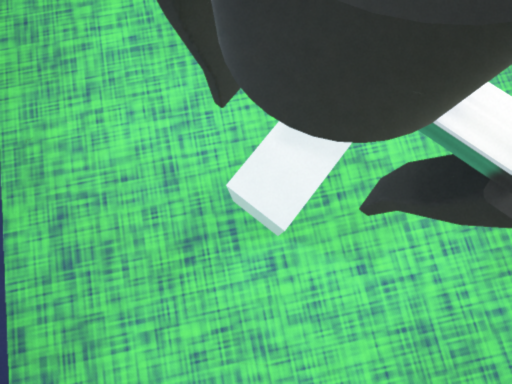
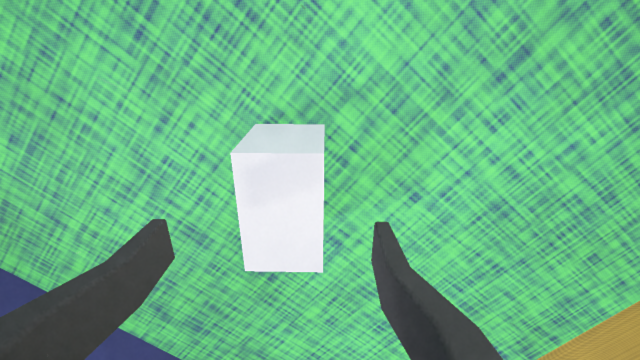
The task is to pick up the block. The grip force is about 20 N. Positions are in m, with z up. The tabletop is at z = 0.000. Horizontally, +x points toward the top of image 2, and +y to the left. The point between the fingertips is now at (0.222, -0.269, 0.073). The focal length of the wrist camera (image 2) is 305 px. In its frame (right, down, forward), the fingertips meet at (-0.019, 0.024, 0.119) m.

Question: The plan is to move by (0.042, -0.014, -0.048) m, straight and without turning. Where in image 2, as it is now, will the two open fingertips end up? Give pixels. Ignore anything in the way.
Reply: (229, 107) and (395, 108)

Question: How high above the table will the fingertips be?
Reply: 0.025 m

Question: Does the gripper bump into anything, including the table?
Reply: No.

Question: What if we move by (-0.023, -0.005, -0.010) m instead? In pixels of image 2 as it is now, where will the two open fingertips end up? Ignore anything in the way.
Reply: (203, 268) and (377, 270)

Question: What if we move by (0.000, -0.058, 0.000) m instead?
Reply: (319, 241) and (524, 244)

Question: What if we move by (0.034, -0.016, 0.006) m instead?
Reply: (191, 165) and (432, 167)

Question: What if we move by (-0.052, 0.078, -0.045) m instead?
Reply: (95, 266) and (225, 268)

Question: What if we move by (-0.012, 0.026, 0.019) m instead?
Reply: (78, 300) and (302, 304)

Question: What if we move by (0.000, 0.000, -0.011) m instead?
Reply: (182, 224) and (369, 226)

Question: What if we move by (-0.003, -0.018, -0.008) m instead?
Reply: (223, 235) and (411, 238)

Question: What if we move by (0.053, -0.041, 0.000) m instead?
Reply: (266, 103) and (516, 105)
